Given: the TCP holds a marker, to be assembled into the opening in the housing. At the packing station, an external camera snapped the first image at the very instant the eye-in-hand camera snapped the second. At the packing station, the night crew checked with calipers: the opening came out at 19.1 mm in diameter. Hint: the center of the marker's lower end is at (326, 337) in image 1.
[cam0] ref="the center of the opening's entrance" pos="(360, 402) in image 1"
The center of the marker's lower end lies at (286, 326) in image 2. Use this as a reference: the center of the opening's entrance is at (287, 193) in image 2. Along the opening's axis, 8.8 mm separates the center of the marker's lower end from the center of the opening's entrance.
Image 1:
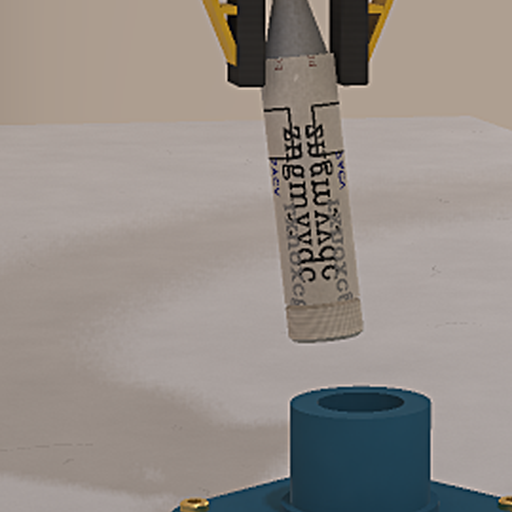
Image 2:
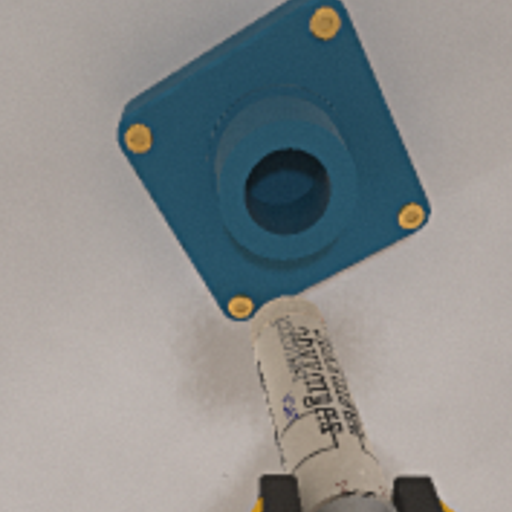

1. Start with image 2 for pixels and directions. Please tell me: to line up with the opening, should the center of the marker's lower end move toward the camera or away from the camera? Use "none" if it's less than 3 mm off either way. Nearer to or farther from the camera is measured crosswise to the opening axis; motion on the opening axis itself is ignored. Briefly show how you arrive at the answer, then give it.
Image 2: leading end at (286, 326), opening at (287, 193)
Image 1: leading end at (326, 337), opening at (360, 402)
Let g be the gap along the axis, d the offset away from image 2's camera, and s the offset to the right in image 2
s ≈ -6.9 mm
In image 2 it looks 27.9 mm out along the axis: 0.32 g + 0.95 d + 0.05 s = 27.9
In image 1 it looks 14.8 mm out along the axis: 0.97 g + 0.2 d - 0.12 s = 14.8
Solving: g = 8.9 mm, d = 26.7 mm
Final answer: Toward
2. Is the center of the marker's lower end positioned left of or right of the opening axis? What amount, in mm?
Left, 6.9 mm
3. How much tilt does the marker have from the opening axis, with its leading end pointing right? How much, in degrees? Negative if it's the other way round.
-3
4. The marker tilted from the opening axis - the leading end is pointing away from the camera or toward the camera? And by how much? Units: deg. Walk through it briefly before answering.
If it were straight, the marker would be seen about 27° from end-on
It's seen about 34° from end-on
Its rear end leans 34 - 27 = 7° away from the camera, so its leading end points toward the camera
Final answer: Toward, 7°
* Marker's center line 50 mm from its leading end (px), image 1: (302, 119)
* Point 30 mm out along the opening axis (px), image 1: (361, 266)
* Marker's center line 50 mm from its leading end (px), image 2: (331, 472)
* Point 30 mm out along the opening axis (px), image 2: (301, 243)
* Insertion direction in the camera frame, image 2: [-0.02, -0.58, 0.82]
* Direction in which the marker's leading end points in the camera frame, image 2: [-0.10, -0.65, 0.75]
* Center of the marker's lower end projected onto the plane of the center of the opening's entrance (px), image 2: (282, 310)
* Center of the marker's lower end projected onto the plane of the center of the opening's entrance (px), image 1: (326, 375)
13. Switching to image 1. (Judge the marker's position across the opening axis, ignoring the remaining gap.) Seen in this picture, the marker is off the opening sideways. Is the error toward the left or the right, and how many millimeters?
Toward the left, 7.6 mm
